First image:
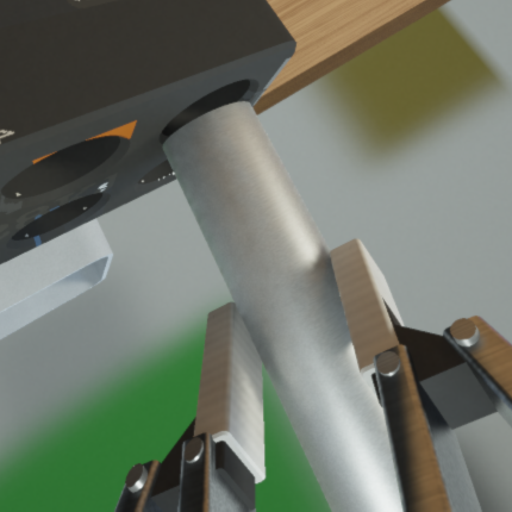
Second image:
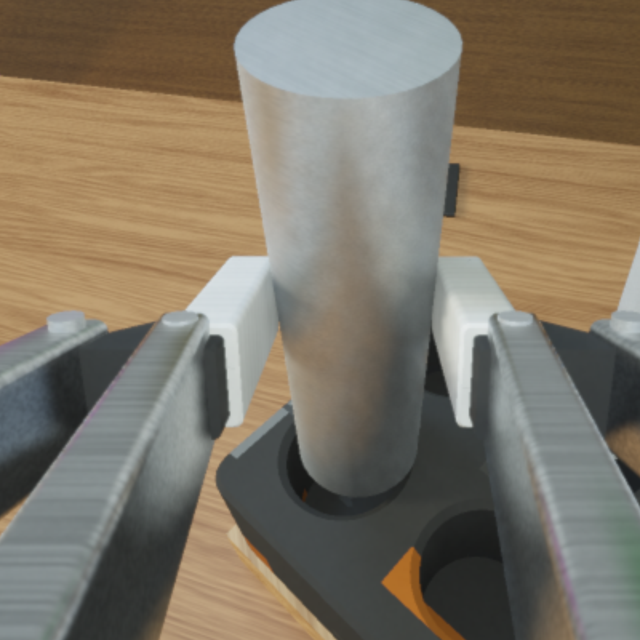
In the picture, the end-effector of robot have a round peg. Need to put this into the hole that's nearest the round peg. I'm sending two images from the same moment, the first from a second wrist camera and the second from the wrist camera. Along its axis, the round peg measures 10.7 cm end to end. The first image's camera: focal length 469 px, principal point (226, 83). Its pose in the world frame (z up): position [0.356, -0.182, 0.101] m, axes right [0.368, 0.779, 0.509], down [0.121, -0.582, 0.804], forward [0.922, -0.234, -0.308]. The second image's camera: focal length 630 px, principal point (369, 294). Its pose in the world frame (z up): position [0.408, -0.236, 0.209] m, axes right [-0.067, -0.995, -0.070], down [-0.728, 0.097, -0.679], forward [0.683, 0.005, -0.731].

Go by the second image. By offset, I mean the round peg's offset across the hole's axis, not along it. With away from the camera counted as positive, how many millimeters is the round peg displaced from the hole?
1.5 mm

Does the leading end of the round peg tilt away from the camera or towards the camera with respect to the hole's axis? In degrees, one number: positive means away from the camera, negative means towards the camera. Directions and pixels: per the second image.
1

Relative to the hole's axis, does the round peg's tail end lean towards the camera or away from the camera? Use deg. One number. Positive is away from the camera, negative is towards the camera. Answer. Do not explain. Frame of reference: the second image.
-1
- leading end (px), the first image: (207, 126)
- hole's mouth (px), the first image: (210, 113)
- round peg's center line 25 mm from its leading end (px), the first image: (244, 199)
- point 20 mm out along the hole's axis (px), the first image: (243, 168)
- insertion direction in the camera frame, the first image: [-0.51, -0.80, 0.31]
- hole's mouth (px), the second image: (345, 454)
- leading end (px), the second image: (358, 441)
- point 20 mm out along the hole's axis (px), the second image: (337, 412)
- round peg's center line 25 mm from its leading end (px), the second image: (357, 385)
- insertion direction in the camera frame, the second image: [0.07, 0.68, 0.73]
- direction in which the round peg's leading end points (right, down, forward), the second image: [0.00, 0.68, 0.73]
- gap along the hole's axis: 2.5 mm
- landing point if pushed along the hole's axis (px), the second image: (359, 445)
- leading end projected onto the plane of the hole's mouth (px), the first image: (203, 120)

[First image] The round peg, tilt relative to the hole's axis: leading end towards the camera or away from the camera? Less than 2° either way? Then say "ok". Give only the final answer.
ok

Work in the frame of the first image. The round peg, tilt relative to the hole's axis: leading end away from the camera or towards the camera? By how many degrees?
1° towards

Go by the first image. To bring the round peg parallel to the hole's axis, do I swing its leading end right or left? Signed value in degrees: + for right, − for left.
-4

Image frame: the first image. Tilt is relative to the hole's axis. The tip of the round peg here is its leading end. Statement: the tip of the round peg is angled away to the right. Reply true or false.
true
